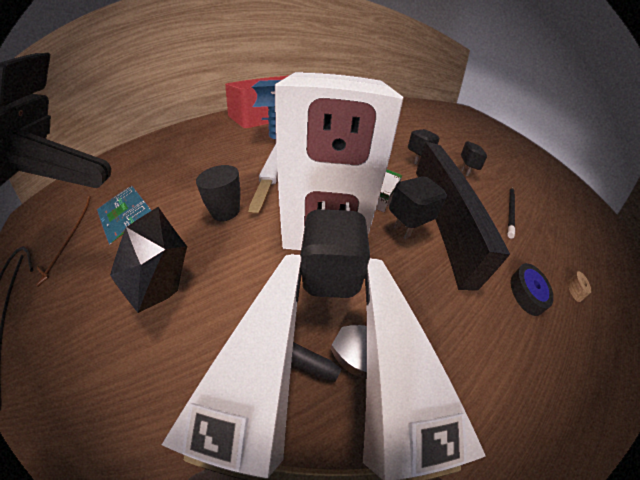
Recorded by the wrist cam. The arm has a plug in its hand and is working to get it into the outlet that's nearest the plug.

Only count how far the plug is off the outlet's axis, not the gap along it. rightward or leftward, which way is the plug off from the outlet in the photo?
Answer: rightward

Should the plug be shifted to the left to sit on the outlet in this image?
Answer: Yes

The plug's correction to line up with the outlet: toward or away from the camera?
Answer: Away
